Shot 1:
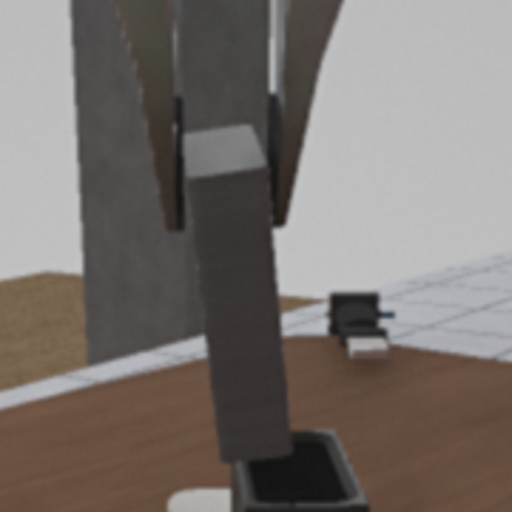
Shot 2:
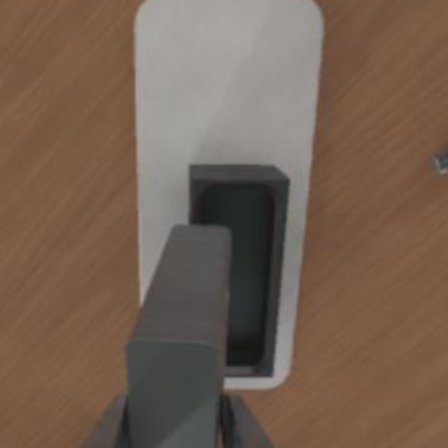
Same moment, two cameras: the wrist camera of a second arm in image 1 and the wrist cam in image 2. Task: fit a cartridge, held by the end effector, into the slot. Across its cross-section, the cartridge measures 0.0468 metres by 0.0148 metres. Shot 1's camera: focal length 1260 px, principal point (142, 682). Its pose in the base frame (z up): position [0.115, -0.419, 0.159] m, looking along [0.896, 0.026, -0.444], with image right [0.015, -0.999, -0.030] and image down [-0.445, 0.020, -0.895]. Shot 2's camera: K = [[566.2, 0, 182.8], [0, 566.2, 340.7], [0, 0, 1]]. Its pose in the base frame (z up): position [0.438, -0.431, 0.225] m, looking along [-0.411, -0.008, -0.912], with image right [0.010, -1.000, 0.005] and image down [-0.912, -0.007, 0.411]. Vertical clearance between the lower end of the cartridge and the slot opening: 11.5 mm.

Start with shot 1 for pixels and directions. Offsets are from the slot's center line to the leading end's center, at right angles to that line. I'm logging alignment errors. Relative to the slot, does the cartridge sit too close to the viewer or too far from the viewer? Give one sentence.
It sits too close to the viewer.
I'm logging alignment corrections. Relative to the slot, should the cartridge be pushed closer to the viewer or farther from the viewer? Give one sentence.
It should be pushed farther from the viewer.
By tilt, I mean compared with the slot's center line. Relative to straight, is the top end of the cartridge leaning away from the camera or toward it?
It leans 7 degrees toward the camera.
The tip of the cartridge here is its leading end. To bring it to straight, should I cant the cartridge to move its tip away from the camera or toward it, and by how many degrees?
Tip toward the camera, 7°
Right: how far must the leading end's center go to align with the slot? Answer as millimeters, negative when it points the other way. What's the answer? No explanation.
+10
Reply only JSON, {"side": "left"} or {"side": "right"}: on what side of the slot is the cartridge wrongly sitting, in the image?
{"side": "left"}
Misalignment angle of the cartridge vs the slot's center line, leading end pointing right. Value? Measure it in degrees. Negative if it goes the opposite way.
+6
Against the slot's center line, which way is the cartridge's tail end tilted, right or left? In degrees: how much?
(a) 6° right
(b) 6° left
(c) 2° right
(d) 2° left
b
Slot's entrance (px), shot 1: (293, 464)
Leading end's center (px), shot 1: (249, 418)
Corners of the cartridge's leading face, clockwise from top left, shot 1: (210, 386), (274, 378), (293, 455), (220, 465)
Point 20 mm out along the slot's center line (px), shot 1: (295, 374)
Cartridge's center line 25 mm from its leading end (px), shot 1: (237, 303)
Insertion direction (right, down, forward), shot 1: [0.03, 0.90, 0.44]
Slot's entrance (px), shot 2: (235, 286)
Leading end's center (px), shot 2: (199, 312)
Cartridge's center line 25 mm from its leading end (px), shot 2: (189, 364)
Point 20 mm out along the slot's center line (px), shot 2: (242, 312)
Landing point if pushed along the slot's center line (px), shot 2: (197, 297)
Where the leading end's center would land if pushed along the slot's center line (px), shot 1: (248, 470)
